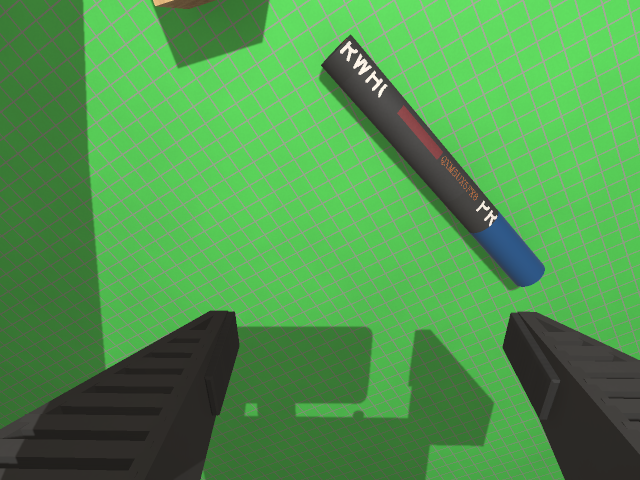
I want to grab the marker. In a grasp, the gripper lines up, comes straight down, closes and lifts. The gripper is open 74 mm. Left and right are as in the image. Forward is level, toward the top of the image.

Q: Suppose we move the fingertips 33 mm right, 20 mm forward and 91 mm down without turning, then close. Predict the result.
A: It's held firmly, and lifts cleanly.

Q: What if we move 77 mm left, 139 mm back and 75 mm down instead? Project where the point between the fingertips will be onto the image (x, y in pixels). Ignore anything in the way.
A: (217, 428)

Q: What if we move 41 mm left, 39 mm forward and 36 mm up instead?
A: (141, 280)

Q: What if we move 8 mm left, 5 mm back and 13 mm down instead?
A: (340, 314)

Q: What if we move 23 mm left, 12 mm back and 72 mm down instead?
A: (304, 243)
